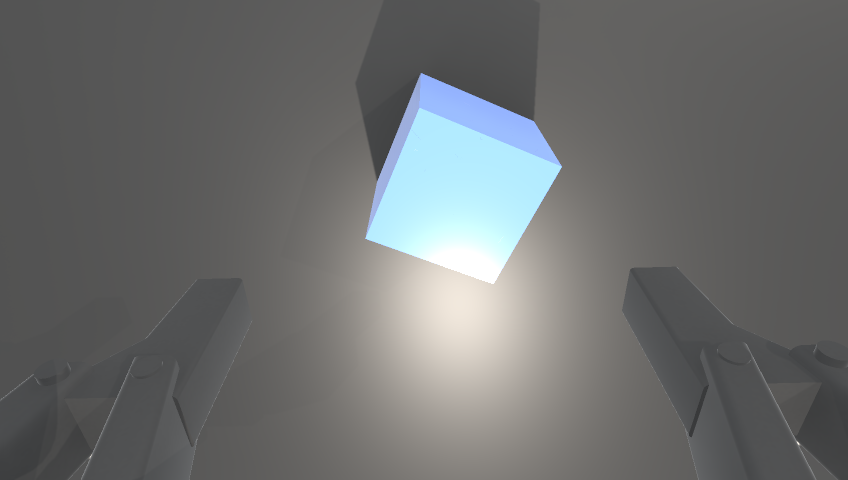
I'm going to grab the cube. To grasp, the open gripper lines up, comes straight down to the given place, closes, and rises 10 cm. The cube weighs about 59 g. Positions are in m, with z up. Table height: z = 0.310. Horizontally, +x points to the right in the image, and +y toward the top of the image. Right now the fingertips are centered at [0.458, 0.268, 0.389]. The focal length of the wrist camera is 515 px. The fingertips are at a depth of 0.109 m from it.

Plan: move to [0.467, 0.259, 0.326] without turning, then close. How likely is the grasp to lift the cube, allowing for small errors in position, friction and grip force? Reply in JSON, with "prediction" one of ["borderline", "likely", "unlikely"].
{"prediction": "likely"}

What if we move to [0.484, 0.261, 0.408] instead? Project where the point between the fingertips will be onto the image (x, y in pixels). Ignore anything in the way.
[577, 388]

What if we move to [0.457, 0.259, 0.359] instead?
[429, 257]

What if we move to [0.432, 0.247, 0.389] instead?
[322, 369]

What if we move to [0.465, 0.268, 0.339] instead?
[457, 197]
